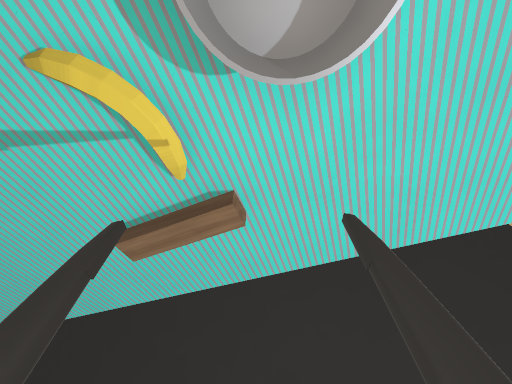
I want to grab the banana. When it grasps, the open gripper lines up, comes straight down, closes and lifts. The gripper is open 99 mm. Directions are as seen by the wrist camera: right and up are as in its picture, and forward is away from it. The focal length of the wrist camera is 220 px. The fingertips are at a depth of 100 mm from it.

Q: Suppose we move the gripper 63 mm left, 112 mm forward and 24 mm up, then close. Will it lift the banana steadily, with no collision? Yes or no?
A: No

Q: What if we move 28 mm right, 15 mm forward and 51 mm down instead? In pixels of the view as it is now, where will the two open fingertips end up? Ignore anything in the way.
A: (195, 316) and (383, 309)

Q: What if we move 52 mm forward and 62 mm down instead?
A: (170, 302) and (312, 297)

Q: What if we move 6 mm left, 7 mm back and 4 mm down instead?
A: (100, 236) and (335, 228)

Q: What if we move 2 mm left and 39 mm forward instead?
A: (158, 214) and (315, 210)

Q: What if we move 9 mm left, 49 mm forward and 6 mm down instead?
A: (154, 222) and (301, 218)

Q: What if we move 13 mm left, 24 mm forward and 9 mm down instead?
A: (126, 234) and (302, 228)

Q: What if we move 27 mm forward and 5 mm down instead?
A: (152, 226) and (324, 220)

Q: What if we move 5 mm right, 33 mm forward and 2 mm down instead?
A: (165, 218) and (329, 213)
